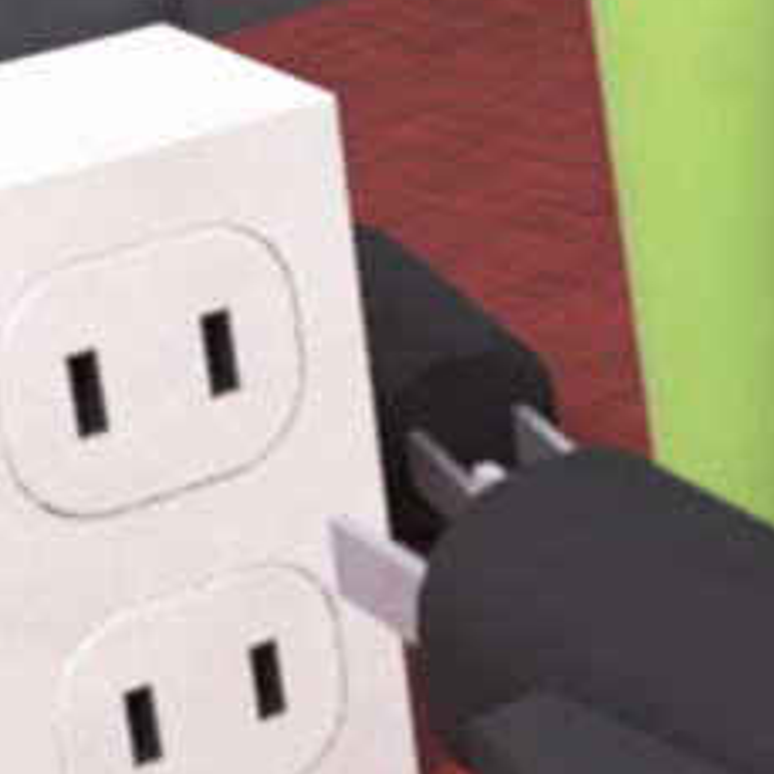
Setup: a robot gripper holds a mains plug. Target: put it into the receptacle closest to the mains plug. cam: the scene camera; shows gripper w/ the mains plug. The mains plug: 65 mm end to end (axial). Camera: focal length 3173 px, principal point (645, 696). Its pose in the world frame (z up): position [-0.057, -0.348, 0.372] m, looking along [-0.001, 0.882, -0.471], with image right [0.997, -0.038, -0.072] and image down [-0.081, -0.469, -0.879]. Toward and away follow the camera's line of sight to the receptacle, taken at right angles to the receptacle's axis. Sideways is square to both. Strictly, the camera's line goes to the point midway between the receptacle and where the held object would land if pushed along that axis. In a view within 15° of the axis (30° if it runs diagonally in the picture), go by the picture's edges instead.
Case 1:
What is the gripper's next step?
It's lined up and straight, so slide it straight in.
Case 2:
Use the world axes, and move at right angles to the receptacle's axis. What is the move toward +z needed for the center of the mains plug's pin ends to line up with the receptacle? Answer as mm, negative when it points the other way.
-0.2
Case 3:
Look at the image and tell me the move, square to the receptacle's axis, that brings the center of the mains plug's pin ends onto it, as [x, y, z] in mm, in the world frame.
[0.2, 0.1, -0.2]
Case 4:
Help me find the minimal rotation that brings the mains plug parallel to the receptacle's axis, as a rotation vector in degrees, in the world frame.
[0, 0, 0]
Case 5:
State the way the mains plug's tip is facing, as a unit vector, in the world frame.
[-0.54, 0.84, 0.01]
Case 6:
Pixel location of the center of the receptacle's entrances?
(154, 373)
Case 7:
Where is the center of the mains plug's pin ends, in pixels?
(411, 526)
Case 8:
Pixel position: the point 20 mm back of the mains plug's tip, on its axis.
(558, 616)
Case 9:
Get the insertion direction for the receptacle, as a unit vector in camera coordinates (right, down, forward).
[-0.57, -0.35, 0.74]
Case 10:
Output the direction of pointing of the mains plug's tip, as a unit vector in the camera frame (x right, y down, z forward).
[-0.57, -0.36, 0.74]
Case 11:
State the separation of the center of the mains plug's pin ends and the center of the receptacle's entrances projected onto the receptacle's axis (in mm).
42.6
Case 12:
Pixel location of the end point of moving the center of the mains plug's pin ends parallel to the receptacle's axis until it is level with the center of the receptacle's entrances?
(151, 371)
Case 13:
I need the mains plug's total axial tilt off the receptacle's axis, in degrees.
0
